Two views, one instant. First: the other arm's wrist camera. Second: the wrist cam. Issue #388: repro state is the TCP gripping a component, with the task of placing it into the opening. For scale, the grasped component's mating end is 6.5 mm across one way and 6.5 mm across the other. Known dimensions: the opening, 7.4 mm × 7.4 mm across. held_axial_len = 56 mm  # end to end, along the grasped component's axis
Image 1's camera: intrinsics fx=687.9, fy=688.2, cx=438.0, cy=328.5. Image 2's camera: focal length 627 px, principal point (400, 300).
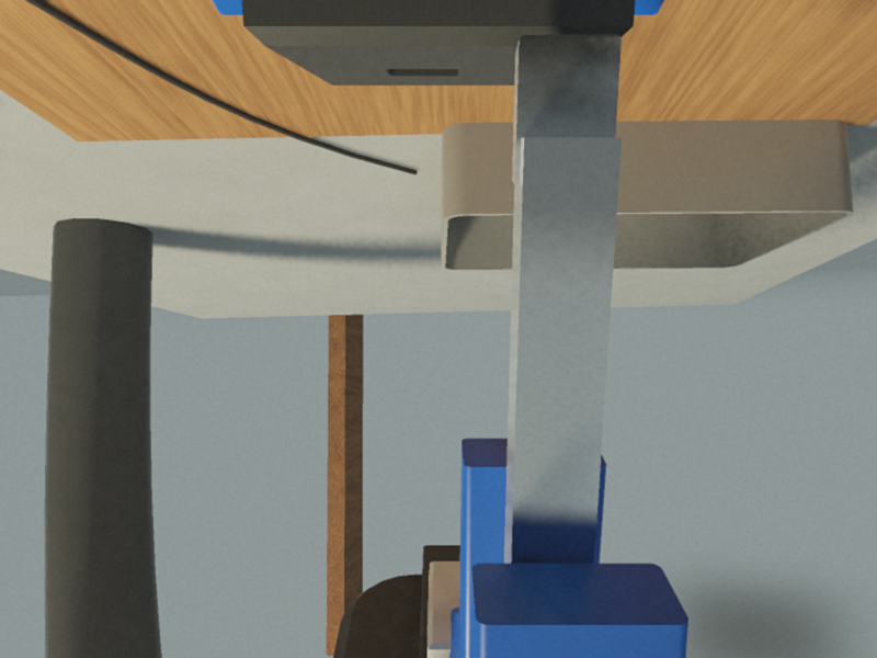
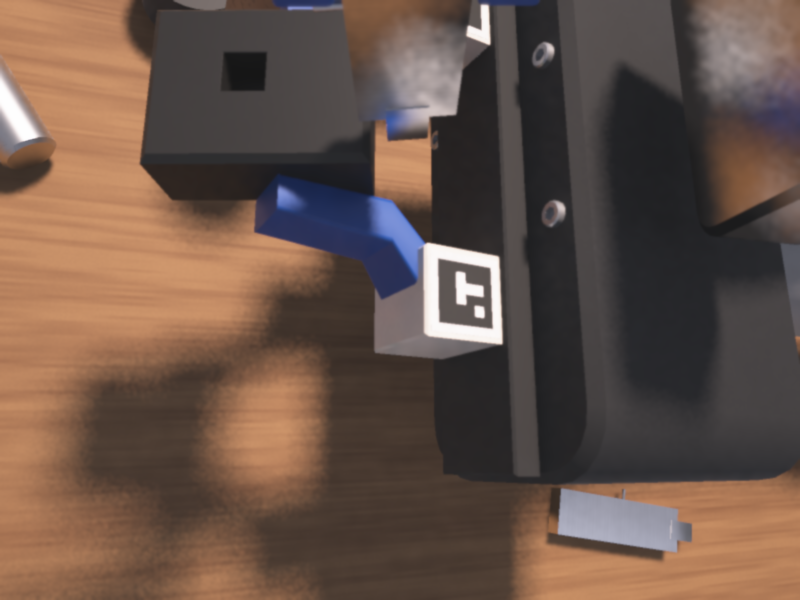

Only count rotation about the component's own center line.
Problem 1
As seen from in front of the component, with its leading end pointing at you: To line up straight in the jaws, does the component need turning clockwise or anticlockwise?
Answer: anticlockwise
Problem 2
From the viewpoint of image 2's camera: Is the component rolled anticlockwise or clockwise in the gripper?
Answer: anticlockwise
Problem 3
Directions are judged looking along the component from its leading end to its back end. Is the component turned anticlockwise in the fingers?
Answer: no
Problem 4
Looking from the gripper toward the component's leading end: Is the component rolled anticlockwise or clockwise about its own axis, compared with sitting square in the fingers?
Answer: anticlockwise
